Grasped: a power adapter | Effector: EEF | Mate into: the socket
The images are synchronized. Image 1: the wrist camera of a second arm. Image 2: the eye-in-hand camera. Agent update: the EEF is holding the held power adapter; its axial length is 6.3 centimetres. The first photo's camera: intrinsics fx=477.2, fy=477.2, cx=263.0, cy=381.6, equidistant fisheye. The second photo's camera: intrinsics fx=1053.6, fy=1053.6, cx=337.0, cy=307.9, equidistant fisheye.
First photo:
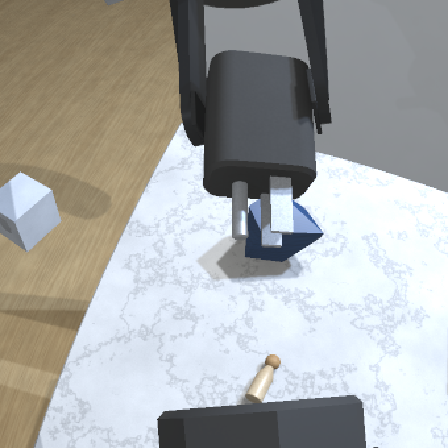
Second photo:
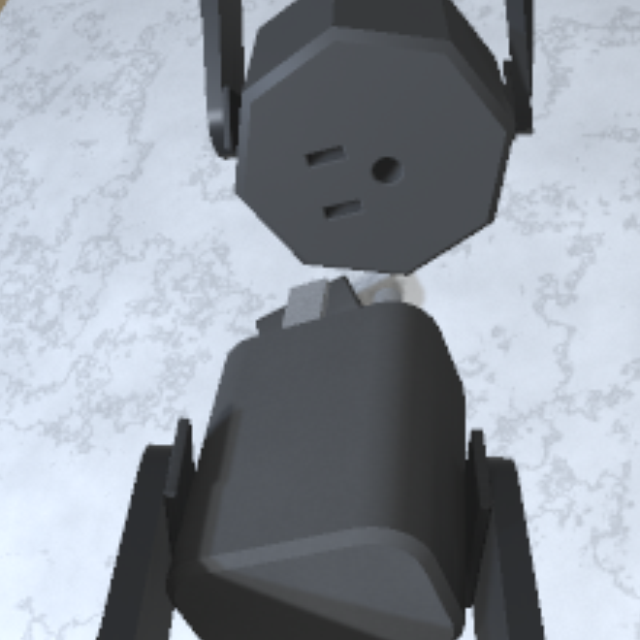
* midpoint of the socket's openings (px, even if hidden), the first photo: (272,402)
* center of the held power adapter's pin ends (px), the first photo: (259,239)
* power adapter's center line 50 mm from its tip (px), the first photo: (257,101)
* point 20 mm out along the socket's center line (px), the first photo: (266,333)
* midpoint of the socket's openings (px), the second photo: (359,178)
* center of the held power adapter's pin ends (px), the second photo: (354,307)
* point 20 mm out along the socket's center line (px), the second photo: (359,230)
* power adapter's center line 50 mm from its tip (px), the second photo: (324,538)
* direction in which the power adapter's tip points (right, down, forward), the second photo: [0.09, -0.58, 0.81]
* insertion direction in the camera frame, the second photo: [0.02, -0.58, 0.81]
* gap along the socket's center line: 47.9 mm
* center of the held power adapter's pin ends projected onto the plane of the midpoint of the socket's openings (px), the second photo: (356,167)
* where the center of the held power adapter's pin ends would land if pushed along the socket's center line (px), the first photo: (273,402)

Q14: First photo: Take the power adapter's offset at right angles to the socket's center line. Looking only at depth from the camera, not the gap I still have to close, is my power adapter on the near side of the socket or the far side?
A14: It's on the near side.

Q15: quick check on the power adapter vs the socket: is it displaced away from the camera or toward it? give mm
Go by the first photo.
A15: toward the camera, 2.5 mm

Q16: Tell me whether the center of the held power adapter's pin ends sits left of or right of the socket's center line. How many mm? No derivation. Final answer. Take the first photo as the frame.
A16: right, 0.4 mm

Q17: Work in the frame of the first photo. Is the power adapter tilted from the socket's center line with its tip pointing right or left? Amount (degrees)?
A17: left, 4 degrees

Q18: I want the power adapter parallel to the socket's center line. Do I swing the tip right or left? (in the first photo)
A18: right

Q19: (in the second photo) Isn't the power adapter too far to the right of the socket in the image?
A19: No
